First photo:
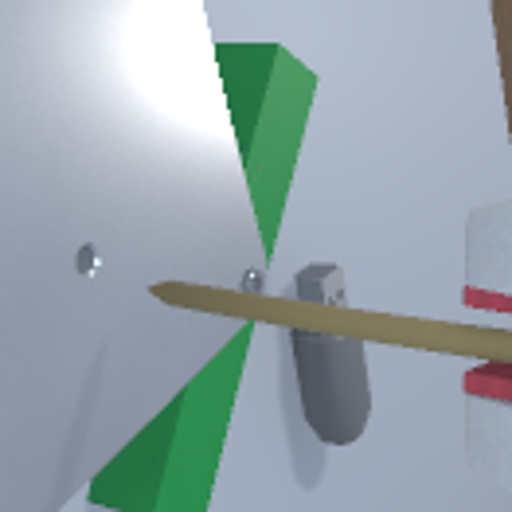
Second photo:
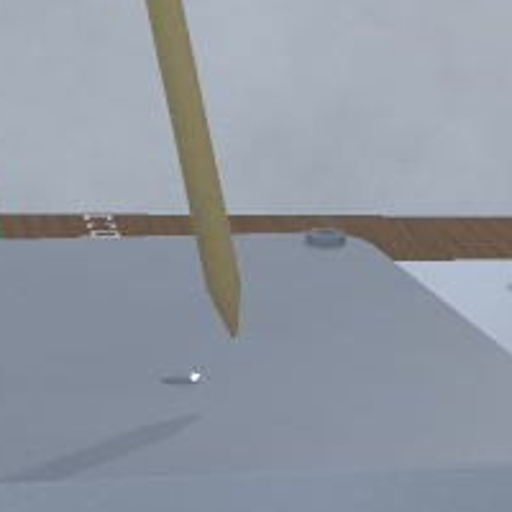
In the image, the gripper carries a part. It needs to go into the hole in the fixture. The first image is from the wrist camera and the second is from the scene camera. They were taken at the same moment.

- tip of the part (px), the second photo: (234, 336)
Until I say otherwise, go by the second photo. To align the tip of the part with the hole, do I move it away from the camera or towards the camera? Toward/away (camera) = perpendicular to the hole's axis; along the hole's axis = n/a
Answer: away
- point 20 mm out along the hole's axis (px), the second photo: (188, 167)
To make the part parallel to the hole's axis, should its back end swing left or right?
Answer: right
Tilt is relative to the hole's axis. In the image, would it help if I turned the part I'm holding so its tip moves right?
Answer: No
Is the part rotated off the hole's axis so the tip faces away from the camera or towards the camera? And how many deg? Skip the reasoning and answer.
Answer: towards, 5°
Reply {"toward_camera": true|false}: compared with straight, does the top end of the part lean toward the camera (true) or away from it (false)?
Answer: {"toward_camera": false}
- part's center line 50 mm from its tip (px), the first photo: (444, 337)
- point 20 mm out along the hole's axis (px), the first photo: (214, 279)
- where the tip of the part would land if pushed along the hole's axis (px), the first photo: (116, 283)
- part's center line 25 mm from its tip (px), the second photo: (177, 66)
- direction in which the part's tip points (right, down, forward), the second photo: [0.22, 0.96, 0.18]
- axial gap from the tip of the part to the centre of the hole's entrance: 0.006 m
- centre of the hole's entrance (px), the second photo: (179, 378)
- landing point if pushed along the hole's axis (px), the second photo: (231, 394)
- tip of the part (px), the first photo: (148, 288)
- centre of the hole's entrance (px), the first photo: (87, 260)
